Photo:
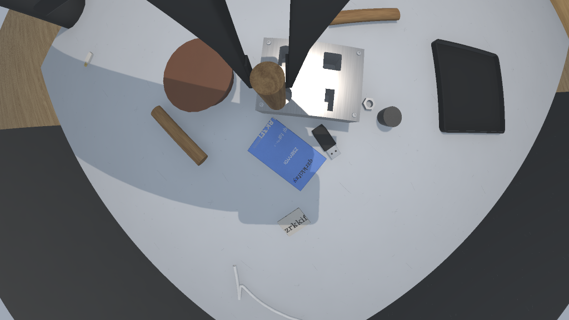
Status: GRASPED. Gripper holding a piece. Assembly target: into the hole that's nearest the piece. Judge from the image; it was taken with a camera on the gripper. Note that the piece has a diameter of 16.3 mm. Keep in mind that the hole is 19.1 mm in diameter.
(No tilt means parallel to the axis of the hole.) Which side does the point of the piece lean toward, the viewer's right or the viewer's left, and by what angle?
The viewer's left, 2°
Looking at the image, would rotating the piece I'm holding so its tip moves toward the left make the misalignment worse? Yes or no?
Yes
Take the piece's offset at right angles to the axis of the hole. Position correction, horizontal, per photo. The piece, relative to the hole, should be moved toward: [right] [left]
Right
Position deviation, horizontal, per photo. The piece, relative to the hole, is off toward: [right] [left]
Left
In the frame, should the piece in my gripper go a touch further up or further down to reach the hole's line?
up
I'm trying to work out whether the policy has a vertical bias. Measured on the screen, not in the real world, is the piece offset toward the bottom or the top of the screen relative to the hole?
Bottom
